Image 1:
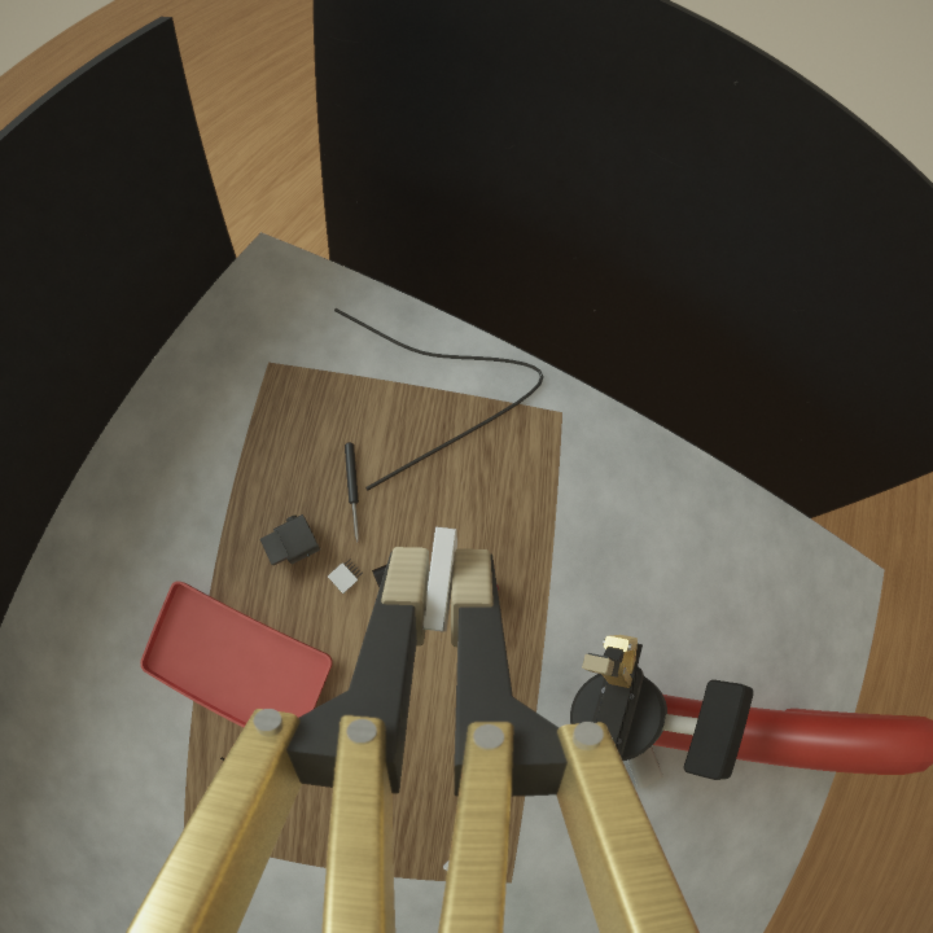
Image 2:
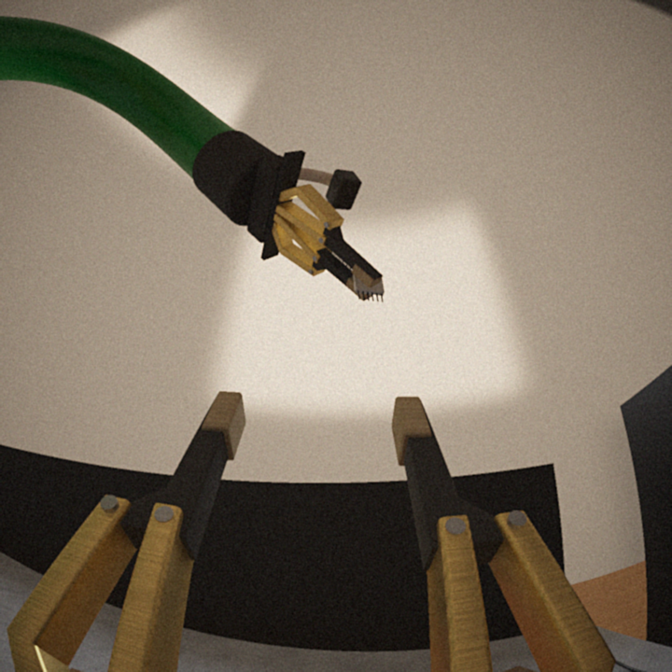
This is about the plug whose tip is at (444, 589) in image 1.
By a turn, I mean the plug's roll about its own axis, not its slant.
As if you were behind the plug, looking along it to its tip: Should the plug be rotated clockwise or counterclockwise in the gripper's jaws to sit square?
Counterclockwise
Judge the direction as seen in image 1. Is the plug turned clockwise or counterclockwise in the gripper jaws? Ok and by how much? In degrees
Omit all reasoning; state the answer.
Clockwise, 5.6 degrees
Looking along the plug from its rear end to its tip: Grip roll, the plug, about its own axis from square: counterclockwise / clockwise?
Clockwise
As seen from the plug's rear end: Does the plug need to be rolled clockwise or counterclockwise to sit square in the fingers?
Counterclockwise
